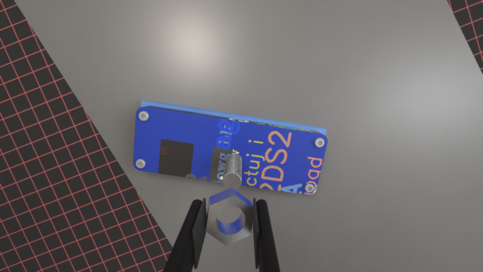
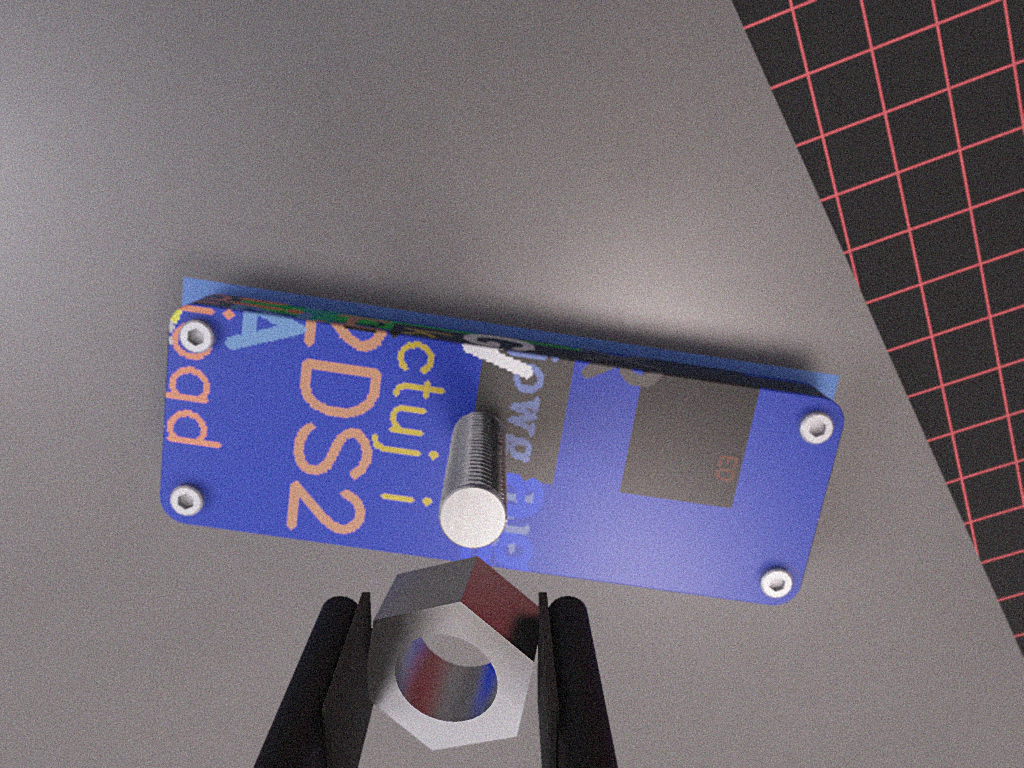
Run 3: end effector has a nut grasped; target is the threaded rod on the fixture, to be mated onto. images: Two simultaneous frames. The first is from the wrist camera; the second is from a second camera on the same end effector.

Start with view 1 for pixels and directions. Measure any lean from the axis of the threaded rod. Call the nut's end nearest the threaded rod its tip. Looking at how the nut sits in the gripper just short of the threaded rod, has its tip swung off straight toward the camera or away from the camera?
Its tip has swung 6° away from the camera.
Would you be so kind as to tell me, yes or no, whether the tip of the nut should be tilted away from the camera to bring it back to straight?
No
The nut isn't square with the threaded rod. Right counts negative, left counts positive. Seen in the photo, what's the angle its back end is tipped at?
-9°
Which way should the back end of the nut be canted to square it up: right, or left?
It should be canted left.
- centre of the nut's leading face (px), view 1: (228, 210)
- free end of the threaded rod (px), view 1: (231, 181)
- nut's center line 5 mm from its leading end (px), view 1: (229, 216)
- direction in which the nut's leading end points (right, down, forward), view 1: [-0.17, -0.12, 0.98]
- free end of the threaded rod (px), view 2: (472, 517)
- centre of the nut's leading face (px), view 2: (464, 626)
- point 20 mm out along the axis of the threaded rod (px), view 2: (466, 587)
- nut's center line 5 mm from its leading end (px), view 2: (453, 656)
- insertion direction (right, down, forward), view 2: [0.00, -0.25, 0.97]
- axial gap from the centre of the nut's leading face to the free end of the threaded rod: 28.5 mm
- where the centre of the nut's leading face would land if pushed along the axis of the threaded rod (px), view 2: (473, 517)
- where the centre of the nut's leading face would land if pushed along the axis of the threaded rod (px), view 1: (231, 181)
